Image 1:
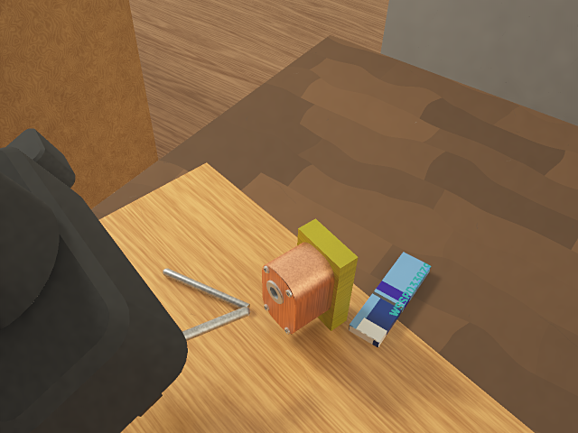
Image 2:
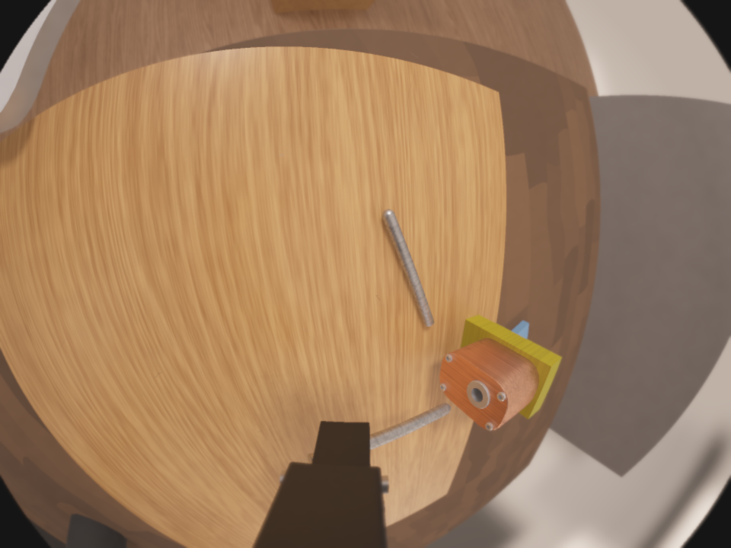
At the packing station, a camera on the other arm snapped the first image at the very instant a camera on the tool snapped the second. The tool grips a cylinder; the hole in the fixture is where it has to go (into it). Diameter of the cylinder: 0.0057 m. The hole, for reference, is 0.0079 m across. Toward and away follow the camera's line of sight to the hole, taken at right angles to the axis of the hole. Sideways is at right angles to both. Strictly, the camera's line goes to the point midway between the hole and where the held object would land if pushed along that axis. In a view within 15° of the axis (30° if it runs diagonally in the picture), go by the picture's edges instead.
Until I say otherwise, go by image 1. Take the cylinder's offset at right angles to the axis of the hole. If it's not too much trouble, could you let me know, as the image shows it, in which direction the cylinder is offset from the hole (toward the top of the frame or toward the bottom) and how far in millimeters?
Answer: Toward the bottom of the frame, 1.0 mm

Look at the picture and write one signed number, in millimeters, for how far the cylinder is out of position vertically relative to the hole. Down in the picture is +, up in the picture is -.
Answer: +1.0 mm

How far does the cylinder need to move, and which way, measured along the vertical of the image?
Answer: 1.0 mm toward the top

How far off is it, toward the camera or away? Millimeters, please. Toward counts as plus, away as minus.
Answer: -1.8 mm

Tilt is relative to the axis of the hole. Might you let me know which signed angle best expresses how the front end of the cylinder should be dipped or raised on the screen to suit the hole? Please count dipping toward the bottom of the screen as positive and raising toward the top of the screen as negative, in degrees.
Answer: -9°

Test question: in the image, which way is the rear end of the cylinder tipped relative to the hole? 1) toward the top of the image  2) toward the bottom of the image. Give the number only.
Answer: 1

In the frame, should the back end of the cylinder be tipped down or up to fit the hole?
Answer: down
